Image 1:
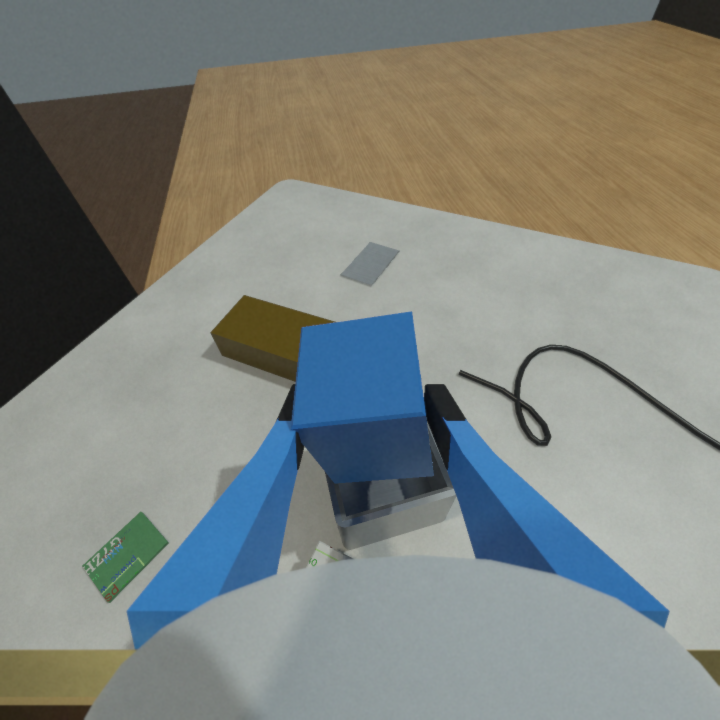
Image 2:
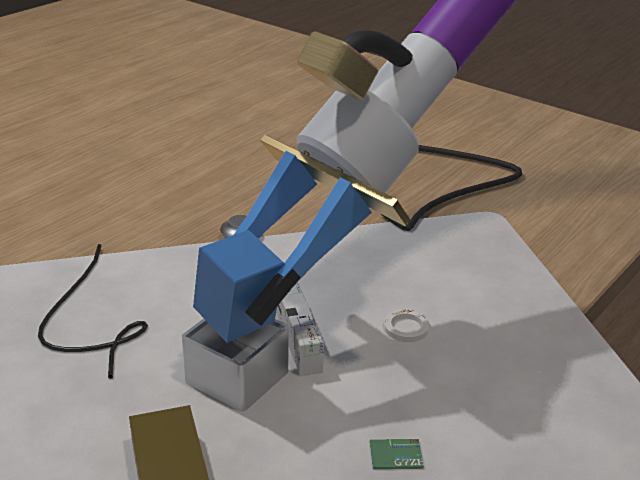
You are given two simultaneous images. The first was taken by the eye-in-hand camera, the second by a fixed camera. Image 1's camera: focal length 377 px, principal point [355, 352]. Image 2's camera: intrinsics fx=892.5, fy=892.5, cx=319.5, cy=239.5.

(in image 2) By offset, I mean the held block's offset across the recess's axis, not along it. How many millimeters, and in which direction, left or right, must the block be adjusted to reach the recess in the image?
0.8 mm, right

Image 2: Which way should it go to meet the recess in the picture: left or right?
Right

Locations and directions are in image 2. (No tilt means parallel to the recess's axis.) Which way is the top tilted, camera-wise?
Toward the camera.

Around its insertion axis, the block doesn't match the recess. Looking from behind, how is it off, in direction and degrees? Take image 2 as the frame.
Clockwise by 15°

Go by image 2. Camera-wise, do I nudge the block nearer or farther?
farther

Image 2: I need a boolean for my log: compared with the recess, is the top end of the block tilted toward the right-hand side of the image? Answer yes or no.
yes

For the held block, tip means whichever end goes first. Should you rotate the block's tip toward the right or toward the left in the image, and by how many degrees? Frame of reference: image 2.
Toward the right, 7°
